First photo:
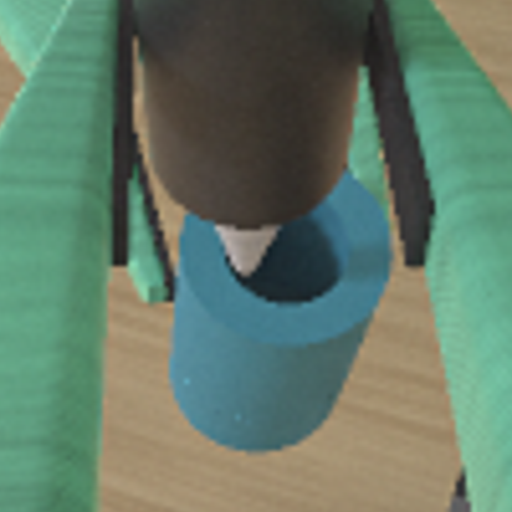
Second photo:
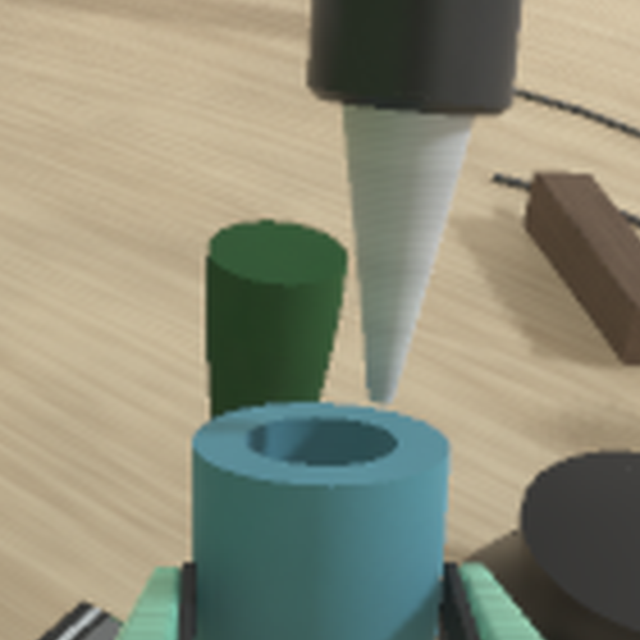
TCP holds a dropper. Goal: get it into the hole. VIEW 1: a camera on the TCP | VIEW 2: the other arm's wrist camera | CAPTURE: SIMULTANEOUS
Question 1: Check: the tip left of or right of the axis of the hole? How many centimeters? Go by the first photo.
0.38 cm left
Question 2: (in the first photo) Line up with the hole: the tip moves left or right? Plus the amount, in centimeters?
0.38 cm right
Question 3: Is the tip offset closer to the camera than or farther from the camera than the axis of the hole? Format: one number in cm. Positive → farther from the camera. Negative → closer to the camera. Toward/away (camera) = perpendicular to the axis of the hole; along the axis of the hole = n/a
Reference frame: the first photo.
-0.43
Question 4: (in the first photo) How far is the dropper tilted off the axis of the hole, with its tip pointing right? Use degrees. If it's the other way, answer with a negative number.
3
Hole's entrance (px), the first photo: [287, 245]
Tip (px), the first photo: [245, 264]
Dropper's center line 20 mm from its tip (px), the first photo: [248, 174]
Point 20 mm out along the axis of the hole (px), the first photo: [308, 156]
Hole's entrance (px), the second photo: [321, 440]
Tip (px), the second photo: [380, 400]
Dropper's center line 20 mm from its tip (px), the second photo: [402, 173]
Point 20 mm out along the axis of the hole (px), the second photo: [326, 209]
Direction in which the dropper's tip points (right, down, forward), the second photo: [-0.06, 0.92, 0.38]
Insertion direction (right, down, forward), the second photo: [0.00, 0.93, 0.36]
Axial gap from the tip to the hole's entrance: 0.30 cm
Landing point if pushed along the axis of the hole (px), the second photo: [379, 432]
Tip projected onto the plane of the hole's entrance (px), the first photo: [243, 275]
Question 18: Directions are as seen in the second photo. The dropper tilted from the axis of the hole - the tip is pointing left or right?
Left
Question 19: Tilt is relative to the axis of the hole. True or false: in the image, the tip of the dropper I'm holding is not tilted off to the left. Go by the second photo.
False
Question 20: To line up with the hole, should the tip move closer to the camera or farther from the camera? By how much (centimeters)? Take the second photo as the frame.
0.28 cm closer
